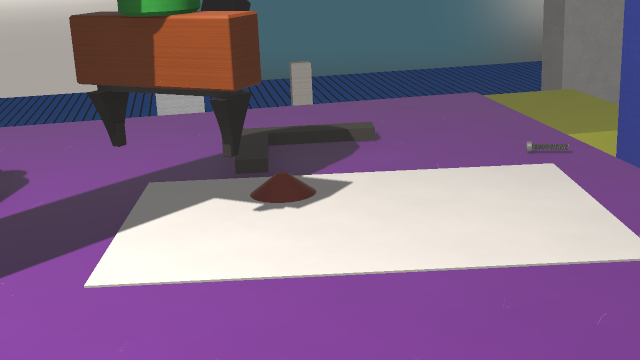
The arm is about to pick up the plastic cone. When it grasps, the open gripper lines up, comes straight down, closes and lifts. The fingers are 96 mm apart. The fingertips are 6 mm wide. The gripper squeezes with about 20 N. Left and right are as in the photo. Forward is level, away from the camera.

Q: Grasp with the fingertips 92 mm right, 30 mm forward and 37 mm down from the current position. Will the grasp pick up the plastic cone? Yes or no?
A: No
